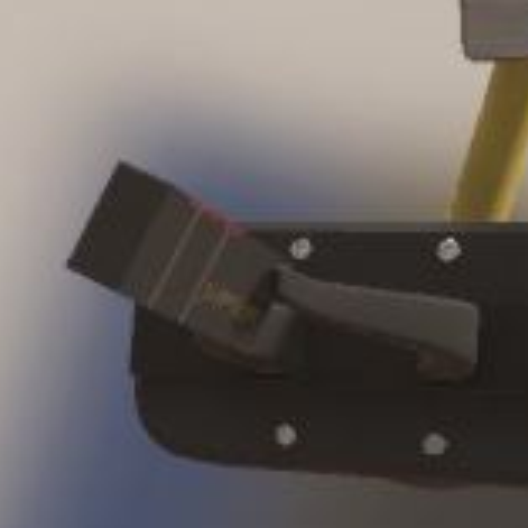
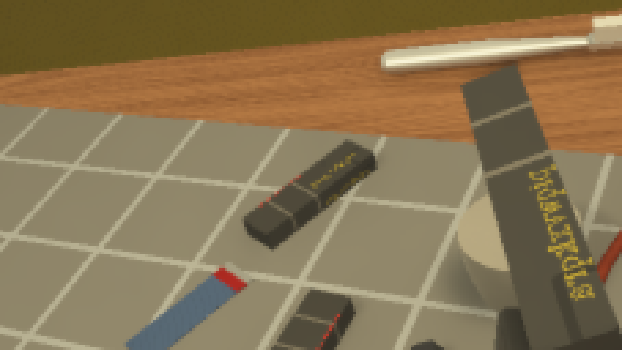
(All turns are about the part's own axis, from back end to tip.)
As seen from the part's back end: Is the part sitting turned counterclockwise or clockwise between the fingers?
Counterclockwise
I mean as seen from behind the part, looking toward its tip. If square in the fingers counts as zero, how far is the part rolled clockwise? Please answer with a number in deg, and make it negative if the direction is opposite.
-24
